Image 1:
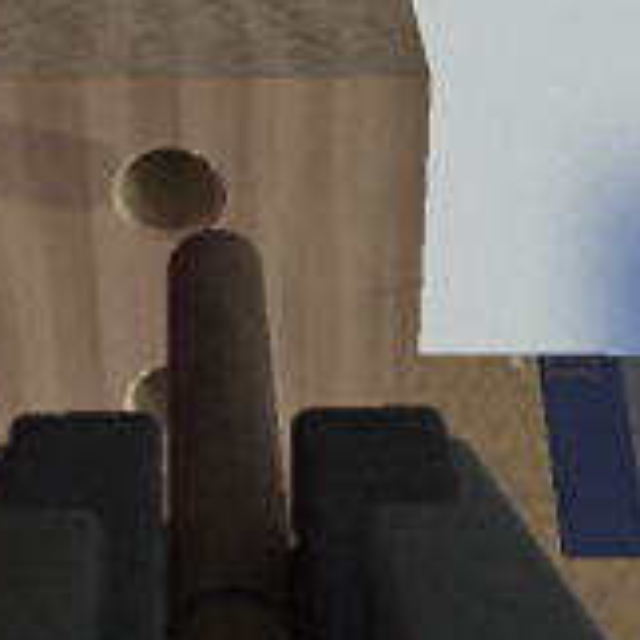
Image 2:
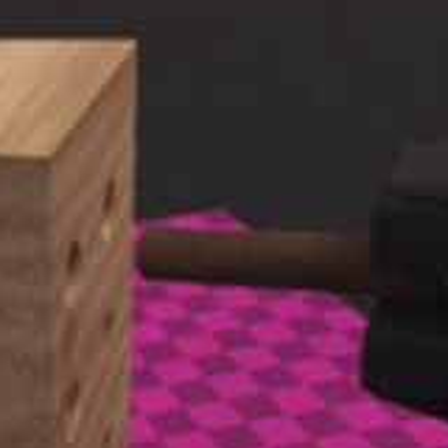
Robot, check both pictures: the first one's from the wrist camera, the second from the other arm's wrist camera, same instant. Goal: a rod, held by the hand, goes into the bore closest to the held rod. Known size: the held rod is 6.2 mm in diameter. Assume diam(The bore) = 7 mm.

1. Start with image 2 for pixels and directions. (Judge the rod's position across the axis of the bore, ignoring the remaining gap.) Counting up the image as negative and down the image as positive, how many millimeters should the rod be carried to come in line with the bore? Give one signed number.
+3.0 mm
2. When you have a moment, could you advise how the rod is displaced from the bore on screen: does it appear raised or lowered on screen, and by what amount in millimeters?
Raised, 3.0 mm
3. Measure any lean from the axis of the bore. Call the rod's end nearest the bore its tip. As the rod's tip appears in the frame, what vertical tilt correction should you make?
Tip tilted up
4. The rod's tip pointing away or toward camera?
away
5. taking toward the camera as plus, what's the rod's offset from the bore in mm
+1.3 mm
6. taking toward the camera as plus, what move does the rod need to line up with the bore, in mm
-1.3 mm
